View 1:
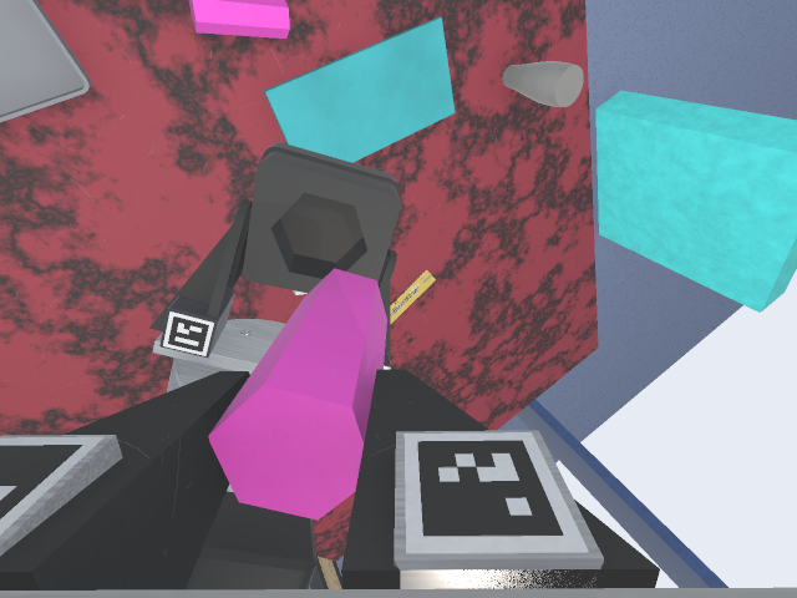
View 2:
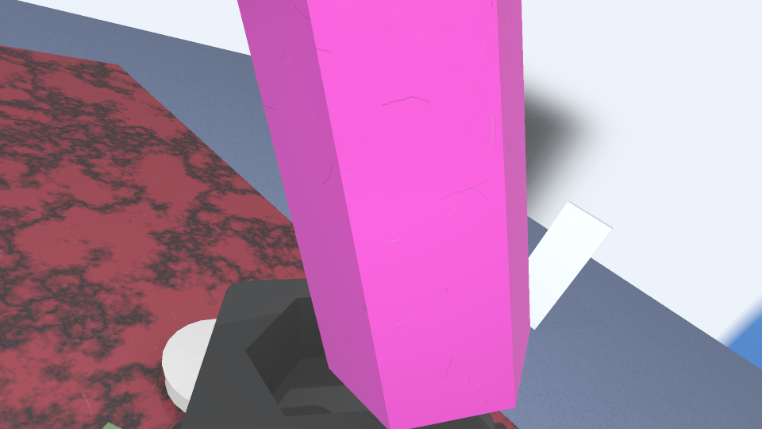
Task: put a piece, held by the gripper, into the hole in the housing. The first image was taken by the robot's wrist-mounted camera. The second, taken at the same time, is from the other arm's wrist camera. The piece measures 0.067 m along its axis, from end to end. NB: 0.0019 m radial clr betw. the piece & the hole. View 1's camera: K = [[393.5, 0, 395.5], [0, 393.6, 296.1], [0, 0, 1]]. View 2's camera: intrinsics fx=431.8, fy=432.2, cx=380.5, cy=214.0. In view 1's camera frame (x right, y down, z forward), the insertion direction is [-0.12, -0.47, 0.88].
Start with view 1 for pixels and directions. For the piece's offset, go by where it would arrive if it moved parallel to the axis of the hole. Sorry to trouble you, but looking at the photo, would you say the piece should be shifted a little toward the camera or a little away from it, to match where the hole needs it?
toward
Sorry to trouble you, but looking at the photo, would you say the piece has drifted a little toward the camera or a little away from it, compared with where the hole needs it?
away
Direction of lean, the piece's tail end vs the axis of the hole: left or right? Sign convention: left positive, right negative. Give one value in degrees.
+8.3
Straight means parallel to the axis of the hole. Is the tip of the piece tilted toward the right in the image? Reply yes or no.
yes
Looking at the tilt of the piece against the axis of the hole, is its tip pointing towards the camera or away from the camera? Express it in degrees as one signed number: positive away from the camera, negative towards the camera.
+8.1
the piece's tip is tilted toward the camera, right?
no
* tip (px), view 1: [346, 308]
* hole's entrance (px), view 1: [320, 239]
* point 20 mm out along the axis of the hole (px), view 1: [317, 264]
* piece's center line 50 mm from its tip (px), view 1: [314, 397]
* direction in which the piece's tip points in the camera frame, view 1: [0.01, -0.33, 0.94]
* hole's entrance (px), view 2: [337, 345]
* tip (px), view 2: [430, 348]
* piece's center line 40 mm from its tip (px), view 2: [386, 21]
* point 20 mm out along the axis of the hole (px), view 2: [335, 248]
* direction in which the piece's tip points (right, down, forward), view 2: [0.15, 0.92, 0.37]
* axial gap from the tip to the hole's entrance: 13.6 mm
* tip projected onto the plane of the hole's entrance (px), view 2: [423, 417]
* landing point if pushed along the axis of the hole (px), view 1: [346, 289]
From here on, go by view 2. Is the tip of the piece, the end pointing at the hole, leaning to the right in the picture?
Yes
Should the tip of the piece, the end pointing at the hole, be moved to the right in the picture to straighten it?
No
